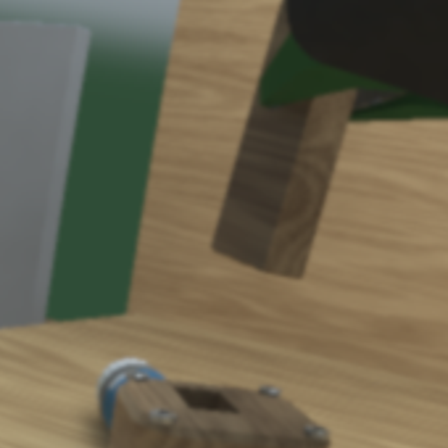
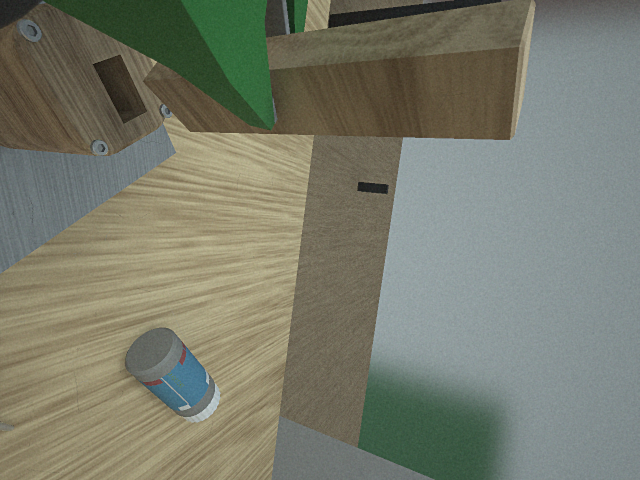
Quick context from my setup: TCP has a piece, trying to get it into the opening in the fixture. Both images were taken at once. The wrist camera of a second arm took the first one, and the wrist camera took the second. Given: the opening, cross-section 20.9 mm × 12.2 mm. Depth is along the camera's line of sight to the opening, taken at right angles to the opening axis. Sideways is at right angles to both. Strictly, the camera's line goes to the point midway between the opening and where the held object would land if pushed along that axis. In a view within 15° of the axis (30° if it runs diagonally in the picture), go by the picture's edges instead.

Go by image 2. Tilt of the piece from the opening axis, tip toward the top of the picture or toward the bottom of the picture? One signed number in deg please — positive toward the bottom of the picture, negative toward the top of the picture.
1
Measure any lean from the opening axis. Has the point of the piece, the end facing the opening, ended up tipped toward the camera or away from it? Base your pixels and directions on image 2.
Away from it
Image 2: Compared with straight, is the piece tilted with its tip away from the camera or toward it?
It's tilted with its tip away from the camera.
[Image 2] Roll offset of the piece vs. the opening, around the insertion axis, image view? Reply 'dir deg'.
ccw 23
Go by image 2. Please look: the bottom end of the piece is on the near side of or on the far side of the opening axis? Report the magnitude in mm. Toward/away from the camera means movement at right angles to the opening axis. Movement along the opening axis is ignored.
6 mm to the near side
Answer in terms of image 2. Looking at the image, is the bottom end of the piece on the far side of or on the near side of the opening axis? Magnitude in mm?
6 mm to the near side
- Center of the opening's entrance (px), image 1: [205, 399]
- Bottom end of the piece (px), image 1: [254, 265]
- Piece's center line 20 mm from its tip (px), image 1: [278, 182]
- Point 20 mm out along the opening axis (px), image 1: [219, 316]
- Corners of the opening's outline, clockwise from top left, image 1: [171, 386], [219, 391], [241, 414], [189, 408]
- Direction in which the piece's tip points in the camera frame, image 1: [-0.27, 0.95, 0.16]
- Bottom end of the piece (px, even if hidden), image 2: [176, 94]
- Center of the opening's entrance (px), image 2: [122, 89]
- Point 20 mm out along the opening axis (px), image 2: [161, 88]
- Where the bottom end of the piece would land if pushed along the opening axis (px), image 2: [108, 96]
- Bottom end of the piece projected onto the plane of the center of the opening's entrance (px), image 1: [230, 402]
